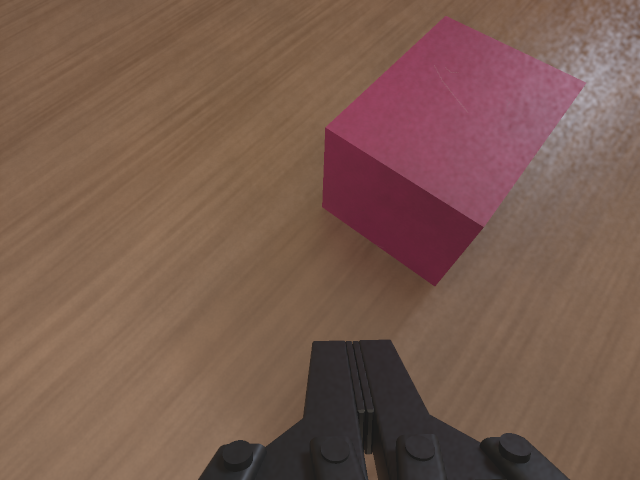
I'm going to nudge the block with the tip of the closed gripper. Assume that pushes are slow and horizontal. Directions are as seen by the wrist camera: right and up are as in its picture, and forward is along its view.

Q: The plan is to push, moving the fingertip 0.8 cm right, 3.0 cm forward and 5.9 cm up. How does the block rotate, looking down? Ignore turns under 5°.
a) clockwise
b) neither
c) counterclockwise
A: a

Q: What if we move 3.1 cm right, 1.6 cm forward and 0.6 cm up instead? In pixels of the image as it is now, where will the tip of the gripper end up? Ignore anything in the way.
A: [452, 320]

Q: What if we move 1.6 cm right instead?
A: [414, 358]

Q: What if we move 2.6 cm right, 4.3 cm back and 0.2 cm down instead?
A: [564, 466]

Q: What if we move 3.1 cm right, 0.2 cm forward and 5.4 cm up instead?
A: [472, 146]

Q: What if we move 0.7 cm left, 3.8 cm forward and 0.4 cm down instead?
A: [323, 338]

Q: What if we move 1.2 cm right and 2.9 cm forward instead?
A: [380, 331]

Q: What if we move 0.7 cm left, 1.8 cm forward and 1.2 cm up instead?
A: [323, 300]
